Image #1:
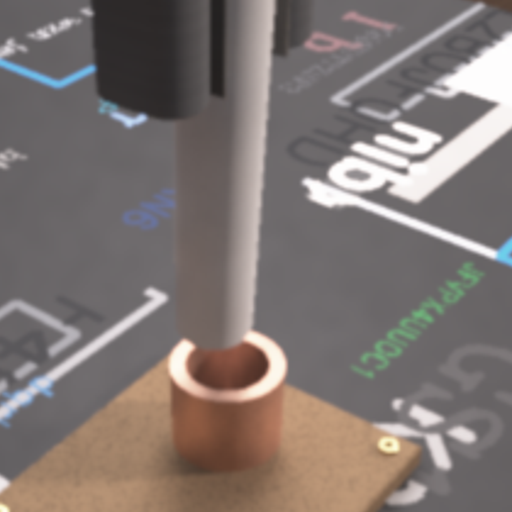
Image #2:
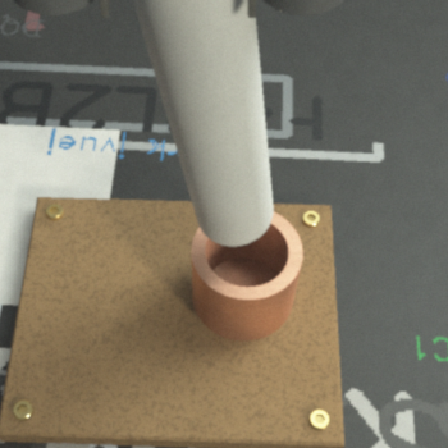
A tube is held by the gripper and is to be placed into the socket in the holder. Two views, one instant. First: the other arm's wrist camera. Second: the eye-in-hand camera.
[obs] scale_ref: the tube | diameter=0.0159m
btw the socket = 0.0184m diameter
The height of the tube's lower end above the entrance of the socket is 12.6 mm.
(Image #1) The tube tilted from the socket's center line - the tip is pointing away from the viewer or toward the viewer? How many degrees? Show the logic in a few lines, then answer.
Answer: Tip at (213, 321)
50 mm back along its center line: (220, 125)
If it were straight, that would be at (213, 99)
The difference has a component of 22.8 px toward the viewer
At about 2.64 px/mm, that's 22.8 / 2.64 = 8.6 mm
Its tail end leans asin(8.6 / 50) = 10° that way, so its tip points away from the viewer
Answer: Away, 10°
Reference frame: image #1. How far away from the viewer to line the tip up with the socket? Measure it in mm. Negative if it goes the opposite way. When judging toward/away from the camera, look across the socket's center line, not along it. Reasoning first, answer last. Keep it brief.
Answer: Image #1: tip at (213, 321), socket at (227, 363)
Image #2: tip at (234, 211), socket at (247, 250)
Let g be the gap along the axis, d the offset away from image #1's camera, and s the offset to the right in image #1
s ≈ -3.0 mm
In image #1 it looks 8.7 mm out along the axis: 0.78 g + 0.63 d = 8.7
In image #2 it looks -3.3 mm across the axis (right is positive): 0.76 d + 0.65 s = -3.3
Solving: g = 12.6 mm, d = -1.8 mm
Answer: 1.8
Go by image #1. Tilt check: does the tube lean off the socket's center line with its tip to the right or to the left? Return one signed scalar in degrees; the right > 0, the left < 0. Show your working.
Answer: Tip at (213, 321)
50 mm back along its center line: (220, 125)
If it were straight, that would be at (213, 99)
The difference has a component of 6.7 px to the right
At about 5.65 px/mm, that's 6.7 / 5.65 = 1.2 mm
Its tail end leans asin(1.2 / 50) = 1° that way, so its tip points to the left
Answer: -1
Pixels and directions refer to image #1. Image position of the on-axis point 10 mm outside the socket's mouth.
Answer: (227, 326)
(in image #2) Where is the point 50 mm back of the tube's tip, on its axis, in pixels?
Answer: (203, 46)
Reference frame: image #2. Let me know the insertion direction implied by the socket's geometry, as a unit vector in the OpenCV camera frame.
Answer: [0.00, 0.48, 0.88]
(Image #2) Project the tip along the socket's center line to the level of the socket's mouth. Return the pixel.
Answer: (232, 245)
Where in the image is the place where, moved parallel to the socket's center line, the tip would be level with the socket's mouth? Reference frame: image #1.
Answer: (213, 368)
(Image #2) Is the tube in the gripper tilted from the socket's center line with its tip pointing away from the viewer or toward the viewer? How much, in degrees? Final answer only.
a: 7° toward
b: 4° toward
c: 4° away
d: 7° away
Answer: d
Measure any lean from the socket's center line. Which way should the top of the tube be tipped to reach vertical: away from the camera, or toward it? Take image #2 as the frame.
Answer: away
